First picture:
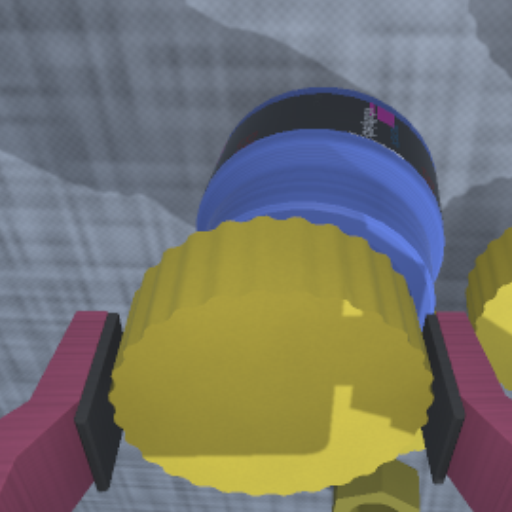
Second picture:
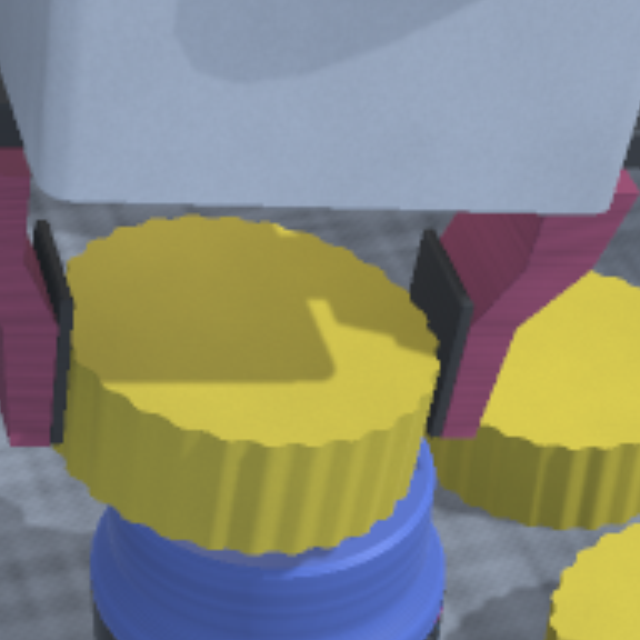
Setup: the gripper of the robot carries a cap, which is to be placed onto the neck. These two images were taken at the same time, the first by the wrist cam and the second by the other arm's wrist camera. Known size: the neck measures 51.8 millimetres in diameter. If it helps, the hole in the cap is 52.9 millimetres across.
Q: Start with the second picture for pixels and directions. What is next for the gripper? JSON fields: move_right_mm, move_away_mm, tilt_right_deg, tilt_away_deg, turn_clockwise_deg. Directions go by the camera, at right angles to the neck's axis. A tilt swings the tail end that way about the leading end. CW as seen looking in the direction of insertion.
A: {"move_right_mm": 6.1, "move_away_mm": 2.4, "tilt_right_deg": -7, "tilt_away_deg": -2, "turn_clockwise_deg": 0}
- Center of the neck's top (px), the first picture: (310, 308)
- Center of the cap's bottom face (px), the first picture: (275, 331)
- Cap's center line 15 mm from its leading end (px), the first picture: (274, 390)
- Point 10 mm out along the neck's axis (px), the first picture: (305, 343)
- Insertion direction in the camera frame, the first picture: [0.08, -0.63, 0.78]
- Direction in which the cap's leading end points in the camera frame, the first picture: [-0.06, -0.63, 0.78]
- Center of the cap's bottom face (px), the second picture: (232, 432)
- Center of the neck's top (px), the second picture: (271, 459)
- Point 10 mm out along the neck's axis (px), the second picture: (272, 408)
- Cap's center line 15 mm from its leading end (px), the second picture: (246, 349)
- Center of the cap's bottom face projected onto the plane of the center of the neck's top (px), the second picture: (232, 468)
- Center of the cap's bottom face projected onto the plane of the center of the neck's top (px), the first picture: (279, 308)
